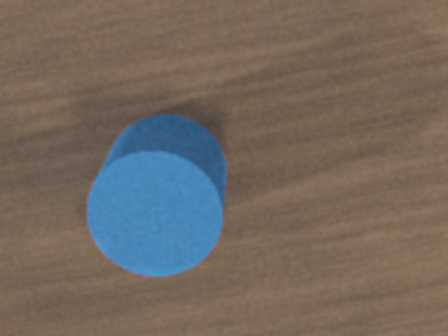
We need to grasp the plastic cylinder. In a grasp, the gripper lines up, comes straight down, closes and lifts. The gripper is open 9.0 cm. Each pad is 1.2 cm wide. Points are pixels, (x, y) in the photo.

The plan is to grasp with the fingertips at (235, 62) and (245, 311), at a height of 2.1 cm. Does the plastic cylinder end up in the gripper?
No
